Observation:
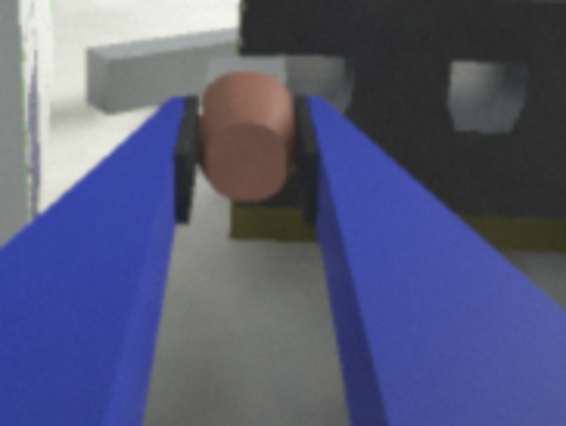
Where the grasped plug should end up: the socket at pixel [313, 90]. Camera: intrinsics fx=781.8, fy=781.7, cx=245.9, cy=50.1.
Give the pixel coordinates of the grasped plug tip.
(246, 89)
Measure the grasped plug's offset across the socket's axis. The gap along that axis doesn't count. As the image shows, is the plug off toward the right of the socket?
No
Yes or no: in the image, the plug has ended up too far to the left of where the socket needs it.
Yes
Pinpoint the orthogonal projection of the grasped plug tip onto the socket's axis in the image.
(314, 91)
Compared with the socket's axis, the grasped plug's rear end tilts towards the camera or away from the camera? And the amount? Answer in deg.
away, 4 degrees
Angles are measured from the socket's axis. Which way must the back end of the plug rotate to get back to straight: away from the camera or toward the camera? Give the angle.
Toward the camera, 4°
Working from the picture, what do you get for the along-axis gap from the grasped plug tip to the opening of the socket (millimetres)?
1 mm
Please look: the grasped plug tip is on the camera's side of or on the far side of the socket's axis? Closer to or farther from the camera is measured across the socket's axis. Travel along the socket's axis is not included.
camera's side
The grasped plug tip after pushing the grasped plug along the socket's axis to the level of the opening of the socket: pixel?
(246, 88)
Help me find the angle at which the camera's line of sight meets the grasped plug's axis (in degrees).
23 degrees
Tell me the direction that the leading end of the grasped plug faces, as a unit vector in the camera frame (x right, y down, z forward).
[0.00, -0.34, 0.94]
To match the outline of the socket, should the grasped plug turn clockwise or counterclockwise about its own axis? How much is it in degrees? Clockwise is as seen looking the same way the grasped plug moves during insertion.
clockwise, 2 degrees
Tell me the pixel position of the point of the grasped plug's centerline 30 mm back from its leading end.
(246, 154)
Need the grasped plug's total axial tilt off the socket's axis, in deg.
4 degrees
